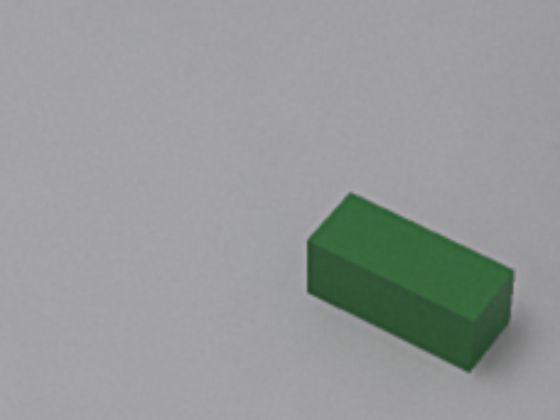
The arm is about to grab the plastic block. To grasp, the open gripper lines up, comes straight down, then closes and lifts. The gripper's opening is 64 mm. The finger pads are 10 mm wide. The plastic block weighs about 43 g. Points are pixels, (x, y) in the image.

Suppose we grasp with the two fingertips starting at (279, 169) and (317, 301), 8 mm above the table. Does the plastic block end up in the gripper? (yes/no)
no
